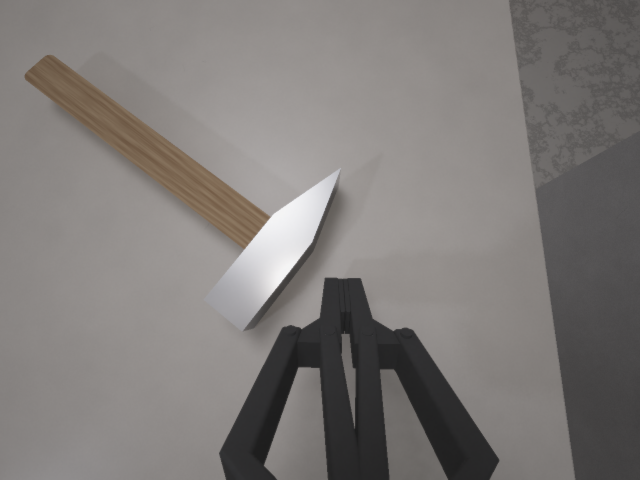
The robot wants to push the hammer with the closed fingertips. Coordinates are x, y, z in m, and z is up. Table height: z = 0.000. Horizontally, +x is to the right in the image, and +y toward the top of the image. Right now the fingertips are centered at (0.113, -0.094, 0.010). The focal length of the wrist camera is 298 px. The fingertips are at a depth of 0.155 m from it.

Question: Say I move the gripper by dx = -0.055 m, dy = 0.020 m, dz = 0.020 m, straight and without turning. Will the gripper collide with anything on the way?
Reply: Yes
